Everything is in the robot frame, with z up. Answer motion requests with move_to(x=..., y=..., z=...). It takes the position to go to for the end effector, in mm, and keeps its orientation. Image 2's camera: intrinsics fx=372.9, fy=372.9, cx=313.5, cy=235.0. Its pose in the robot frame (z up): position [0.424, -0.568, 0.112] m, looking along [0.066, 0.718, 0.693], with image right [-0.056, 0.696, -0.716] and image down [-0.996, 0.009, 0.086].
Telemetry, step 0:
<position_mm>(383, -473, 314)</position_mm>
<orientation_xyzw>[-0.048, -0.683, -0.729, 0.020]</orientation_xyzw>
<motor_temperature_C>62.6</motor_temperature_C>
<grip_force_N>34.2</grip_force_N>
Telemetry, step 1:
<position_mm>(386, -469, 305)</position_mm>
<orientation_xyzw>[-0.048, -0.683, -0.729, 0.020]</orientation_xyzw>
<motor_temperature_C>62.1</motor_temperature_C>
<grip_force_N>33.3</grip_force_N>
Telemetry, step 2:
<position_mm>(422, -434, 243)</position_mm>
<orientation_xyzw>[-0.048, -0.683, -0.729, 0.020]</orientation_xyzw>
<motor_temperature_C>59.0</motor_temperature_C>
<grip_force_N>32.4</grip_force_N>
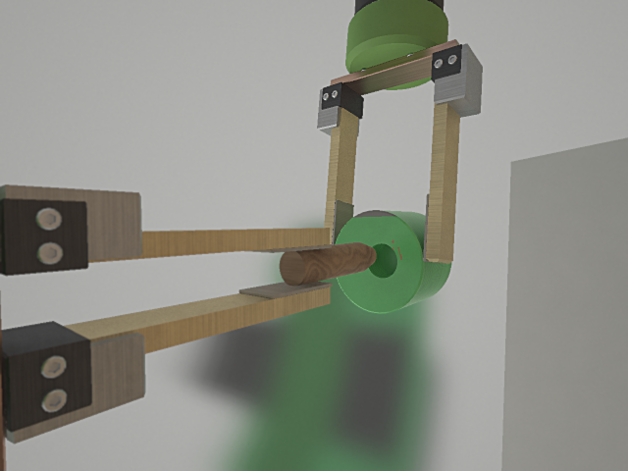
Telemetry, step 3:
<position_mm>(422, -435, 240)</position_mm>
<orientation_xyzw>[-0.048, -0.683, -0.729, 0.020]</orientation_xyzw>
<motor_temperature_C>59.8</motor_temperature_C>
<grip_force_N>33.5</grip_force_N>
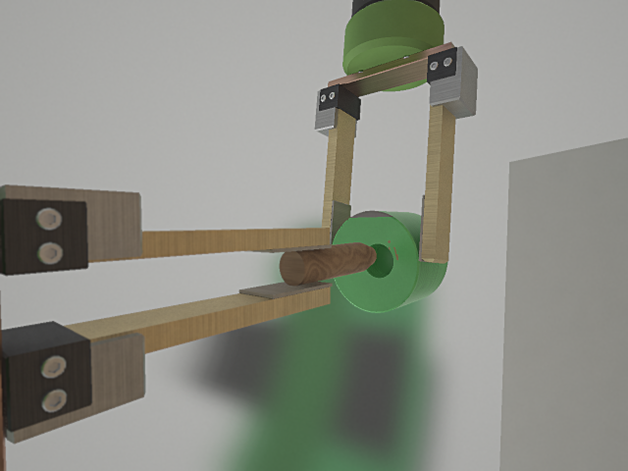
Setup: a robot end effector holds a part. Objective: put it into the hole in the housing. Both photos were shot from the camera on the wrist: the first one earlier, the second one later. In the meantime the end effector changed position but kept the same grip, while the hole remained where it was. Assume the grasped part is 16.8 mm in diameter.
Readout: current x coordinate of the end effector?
422 mm
